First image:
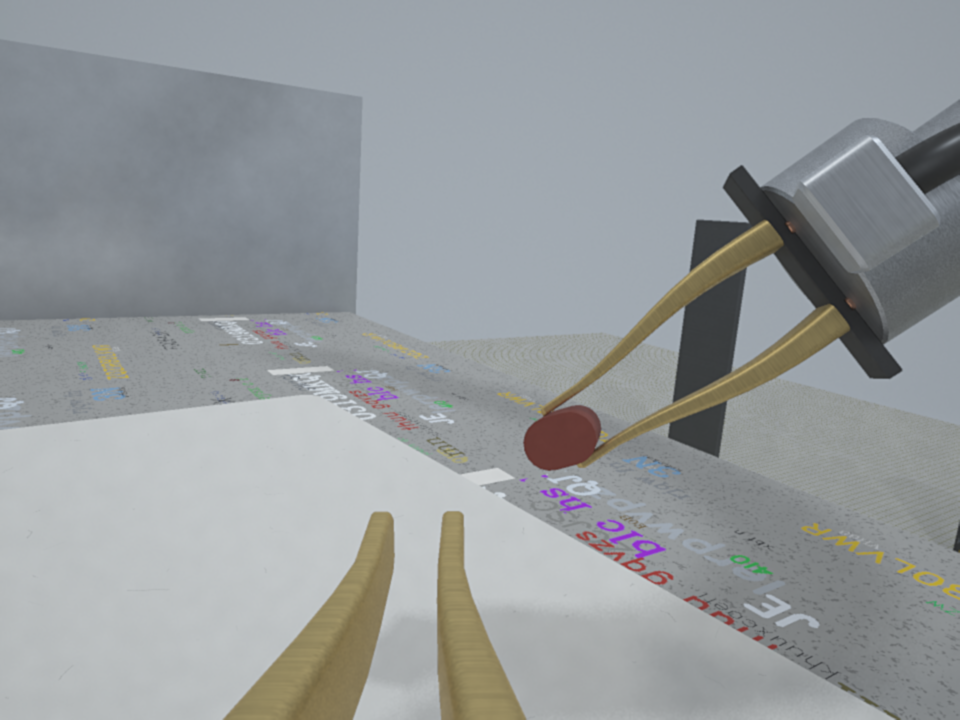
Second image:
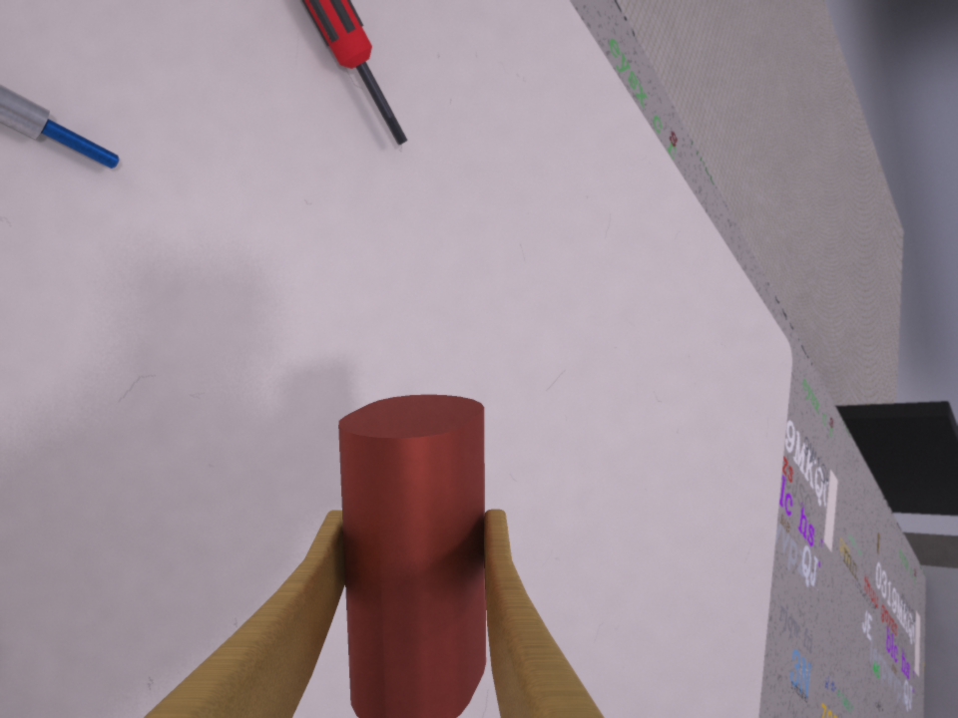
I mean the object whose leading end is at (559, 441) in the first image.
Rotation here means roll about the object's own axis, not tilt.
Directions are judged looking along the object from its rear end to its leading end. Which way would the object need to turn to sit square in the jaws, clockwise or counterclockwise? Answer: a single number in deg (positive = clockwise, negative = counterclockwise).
18
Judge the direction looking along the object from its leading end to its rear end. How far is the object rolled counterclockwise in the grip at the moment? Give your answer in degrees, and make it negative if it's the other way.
-18
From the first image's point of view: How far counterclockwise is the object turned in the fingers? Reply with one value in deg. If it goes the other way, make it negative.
-18
